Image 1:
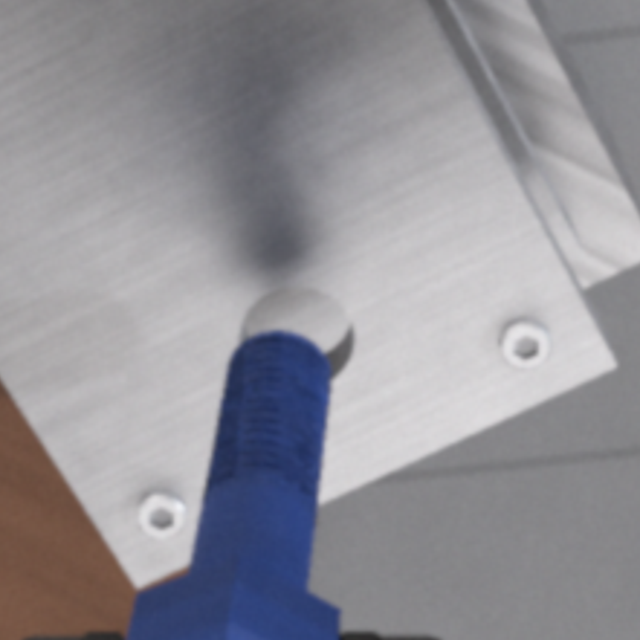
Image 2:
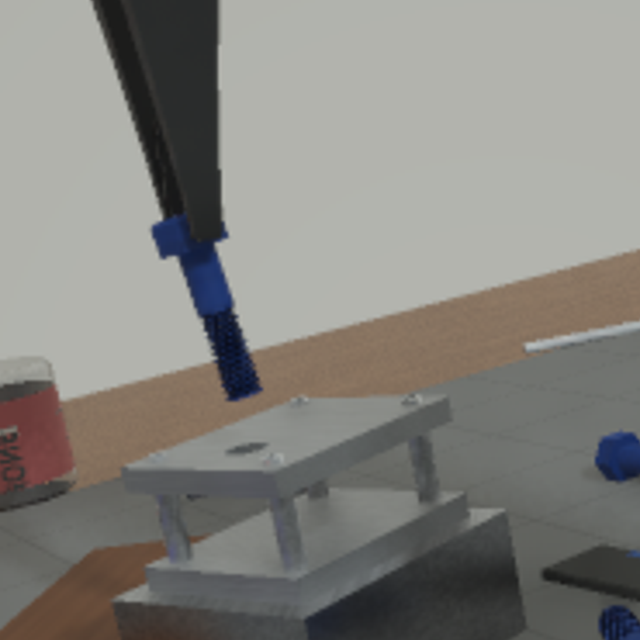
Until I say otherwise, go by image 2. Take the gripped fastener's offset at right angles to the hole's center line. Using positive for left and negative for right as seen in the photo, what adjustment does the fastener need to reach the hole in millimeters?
+2.0 mm

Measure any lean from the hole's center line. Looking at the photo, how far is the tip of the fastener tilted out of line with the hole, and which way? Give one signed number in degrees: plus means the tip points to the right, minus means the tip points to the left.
7°

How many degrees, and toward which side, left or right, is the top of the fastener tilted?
7 degrees, left

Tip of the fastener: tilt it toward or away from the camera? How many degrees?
Away, 3°

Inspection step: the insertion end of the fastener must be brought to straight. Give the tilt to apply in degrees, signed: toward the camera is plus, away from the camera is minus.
-3°

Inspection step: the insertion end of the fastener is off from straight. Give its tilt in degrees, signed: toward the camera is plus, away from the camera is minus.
3°

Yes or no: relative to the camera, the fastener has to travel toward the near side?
Yes

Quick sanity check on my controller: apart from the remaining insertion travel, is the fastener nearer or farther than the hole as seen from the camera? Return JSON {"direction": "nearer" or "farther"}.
{"direction": "farther"}
